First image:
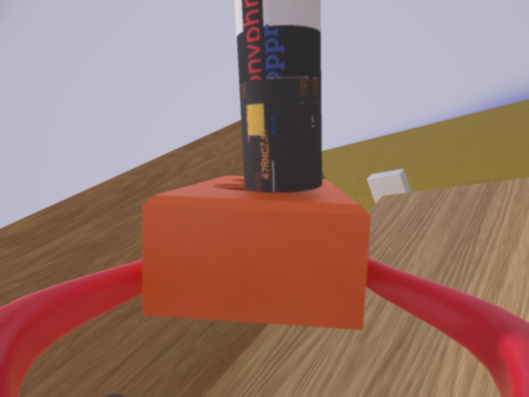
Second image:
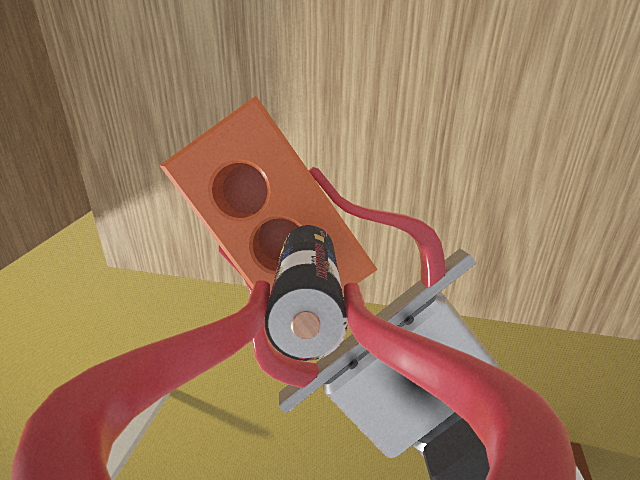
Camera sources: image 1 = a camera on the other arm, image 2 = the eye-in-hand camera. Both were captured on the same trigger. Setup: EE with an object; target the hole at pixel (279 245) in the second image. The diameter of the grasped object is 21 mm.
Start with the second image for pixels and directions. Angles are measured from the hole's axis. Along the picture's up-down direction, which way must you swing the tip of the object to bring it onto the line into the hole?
Downward
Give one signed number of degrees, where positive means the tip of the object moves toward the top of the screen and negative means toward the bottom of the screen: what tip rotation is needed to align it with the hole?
-6
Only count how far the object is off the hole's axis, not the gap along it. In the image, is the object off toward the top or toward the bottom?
Bottom
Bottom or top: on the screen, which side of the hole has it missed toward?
bottom
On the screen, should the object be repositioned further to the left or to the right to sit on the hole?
It should be repositioned further to the left.
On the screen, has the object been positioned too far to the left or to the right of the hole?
It has been positioned too far to the right.
